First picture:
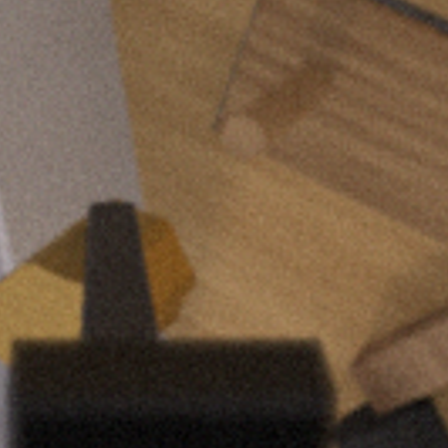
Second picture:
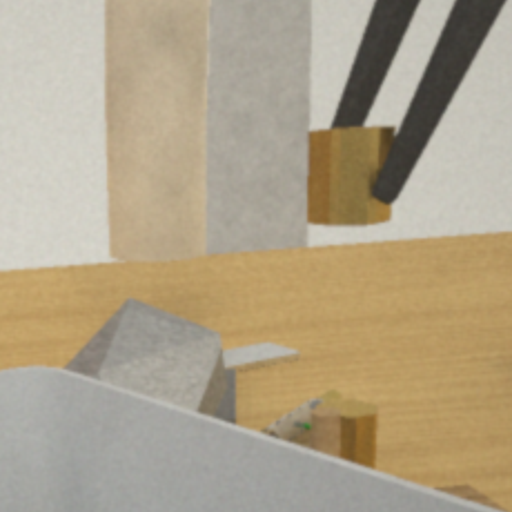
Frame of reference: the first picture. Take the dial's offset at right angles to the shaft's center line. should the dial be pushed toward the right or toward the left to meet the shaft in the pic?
toward the left
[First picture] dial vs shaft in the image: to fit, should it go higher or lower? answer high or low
high
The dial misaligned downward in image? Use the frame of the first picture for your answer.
Yes
